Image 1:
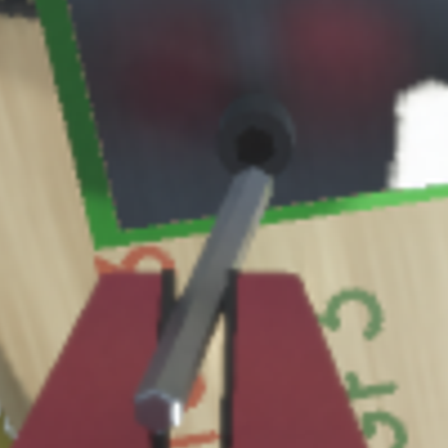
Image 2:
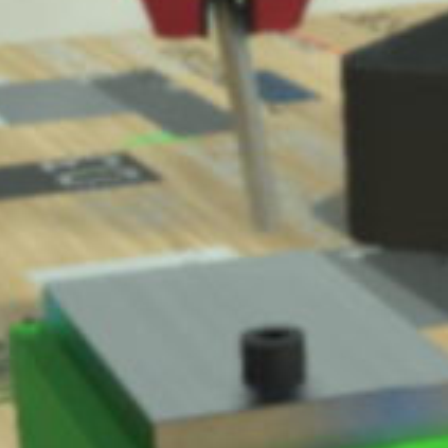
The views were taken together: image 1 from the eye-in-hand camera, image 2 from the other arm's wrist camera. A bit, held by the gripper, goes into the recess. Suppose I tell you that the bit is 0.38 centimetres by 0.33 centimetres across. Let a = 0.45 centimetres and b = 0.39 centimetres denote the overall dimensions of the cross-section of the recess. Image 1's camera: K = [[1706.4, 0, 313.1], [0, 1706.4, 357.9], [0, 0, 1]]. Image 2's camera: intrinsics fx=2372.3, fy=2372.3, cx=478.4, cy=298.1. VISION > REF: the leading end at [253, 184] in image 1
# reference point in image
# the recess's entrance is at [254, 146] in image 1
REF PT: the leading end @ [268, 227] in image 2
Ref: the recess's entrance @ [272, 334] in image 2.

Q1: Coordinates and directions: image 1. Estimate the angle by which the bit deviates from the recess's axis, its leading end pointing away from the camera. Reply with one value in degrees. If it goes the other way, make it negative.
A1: -2

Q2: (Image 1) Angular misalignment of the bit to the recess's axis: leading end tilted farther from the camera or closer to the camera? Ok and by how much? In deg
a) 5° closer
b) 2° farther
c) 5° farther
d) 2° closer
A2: d

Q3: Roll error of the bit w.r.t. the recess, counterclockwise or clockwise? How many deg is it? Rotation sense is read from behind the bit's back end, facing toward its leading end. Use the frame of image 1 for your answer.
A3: Hard to tell from this view: probably between 33° clockwise and 3° clockwise. I'd look again from closer, or from another side.

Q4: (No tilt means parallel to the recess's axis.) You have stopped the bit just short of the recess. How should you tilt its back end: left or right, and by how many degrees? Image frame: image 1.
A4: Right, 7°

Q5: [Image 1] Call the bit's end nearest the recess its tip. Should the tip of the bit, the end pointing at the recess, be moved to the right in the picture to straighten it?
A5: No

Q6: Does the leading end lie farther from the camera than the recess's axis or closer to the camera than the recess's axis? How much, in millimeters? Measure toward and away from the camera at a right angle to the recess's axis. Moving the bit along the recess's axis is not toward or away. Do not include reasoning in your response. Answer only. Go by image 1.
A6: closer, 0.9 mm

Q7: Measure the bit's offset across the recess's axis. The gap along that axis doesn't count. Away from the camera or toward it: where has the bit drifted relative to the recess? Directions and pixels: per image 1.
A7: Toward it
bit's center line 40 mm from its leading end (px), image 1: [166, 387]
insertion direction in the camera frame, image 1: [0.00, -0.45, 0.89]
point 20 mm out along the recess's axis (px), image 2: [262, 166]
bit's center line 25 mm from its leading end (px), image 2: [227, 15]
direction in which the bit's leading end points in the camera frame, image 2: [0.15, 0.94, 0.31]
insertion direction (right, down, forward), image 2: [0.03, 0.96, 0.27]
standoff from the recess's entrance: 12.7 mm
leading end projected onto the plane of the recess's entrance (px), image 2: [274, 332]
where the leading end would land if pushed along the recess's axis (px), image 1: [257, 138]

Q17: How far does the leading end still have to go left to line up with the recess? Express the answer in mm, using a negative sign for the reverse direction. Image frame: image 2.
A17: 0.2
